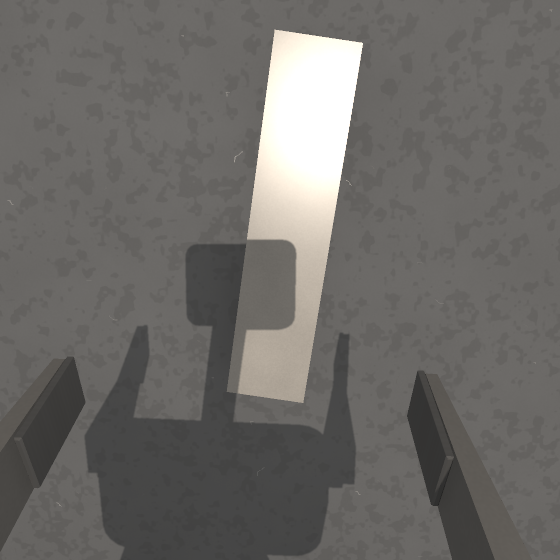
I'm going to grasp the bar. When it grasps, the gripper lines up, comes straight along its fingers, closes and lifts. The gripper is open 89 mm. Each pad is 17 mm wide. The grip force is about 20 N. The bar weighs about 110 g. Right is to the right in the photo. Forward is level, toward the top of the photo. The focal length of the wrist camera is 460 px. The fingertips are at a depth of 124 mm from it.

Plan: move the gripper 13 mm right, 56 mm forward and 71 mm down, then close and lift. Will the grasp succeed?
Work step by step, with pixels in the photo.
Open fingertips: (181, 177) and (405, 185)
Their height above the table: 31 mm
Way in: clear.
Between the pads: nothing. They close 6 mm short of it.
Answer: No
